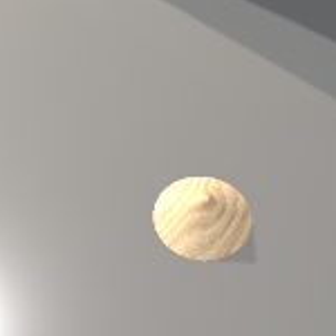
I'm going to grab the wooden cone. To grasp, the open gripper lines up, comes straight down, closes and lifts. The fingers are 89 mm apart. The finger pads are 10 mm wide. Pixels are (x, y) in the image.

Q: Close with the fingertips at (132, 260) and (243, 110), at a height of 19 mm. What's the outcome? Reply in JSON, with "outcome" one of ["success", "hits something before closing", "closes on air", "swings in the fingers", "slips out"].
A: {"outcome": "closes on air"}
